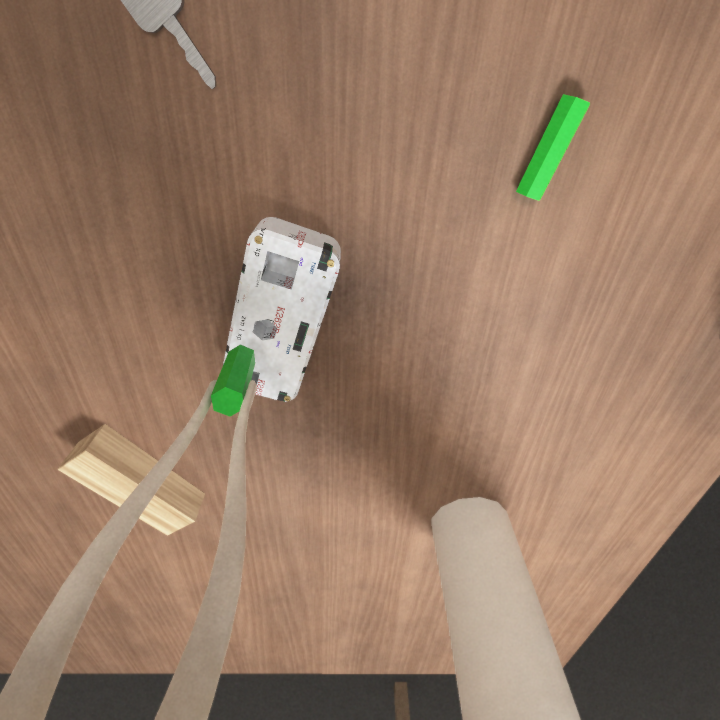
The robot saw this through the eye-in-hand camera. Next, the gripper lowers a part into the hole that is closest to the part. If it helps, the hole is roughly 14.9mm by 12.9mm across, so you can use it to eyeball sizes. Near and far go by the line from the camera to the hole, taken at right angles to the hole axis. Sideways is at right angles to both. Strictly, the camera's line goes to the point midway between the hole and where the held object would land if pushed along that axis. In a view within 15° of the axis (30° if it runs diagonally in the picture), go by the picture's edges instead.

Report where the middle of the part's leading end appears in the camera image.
(242,357)
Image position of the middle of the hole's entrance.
(264,330)
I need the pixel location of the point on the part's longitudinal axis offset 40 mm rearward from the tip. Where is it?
(229,396)
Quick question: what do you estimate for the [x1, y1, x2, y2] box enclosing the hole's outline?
[252, 319, 277, 340]
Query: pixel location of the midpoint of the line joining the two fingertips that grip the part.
(234,383)
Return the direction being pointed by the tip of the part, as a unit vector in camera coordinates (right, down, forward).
[-0.13, -0.43, 0.89]
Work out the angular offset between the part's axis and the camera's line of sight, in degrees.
26°
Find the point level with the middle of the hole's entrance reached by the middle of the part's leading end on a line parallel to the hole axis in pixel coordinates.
(253,329)
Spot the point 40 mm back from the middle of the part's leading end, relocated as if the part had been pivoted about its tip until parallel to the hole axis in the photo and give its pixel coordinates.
(220,408)
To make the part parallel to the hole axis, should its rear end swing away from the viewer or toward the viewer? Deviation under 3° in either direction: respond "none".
away
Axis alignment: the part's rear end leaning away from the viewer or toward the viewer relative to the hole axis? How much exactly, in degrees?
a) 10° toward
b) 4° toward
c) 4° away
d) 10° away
a
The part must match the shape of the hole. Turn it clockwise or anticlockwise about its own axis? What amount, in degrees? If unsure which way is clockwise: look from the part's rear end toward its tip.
clockwise, 19°
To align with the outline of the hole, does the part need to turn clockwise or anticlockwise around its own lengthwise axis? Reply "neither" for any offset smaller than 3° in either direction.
clockwise
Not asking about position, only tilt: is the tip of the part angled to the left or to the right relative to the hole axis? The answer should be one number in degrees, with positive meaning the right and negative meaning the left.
-2
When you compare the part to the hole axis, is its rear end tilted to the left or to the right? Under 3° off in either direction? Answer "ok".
ok
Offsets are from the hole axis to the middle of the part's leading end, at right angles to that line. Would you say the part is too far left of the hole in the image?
Yes
